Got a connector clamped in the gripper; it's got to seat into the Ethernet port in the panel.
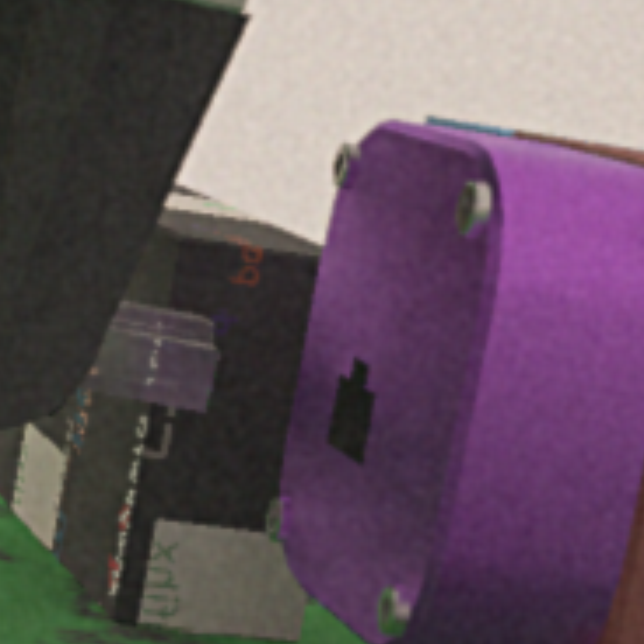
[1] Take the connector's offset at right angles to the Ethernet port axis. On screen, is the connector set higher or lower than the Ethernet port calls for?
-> higher

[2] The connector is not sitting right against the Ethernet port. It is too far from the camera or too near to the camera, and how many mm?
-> Too far from the camera, by 29.9 mm.

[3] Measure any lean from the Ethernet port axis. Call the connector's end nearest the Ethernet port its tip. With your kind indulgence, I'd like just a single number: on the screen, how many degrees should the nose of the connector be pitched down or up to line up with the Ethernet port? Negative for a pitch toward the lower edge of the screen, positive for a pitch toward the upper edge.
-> +3°
